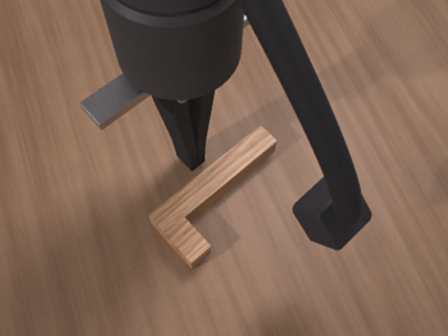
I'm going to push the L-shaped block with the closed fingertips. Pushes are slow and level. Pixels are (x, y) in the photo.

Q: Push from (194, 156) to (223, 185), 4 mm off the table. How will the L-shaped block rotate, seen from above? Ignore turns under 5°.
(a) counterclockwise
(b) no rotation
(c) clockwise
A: c
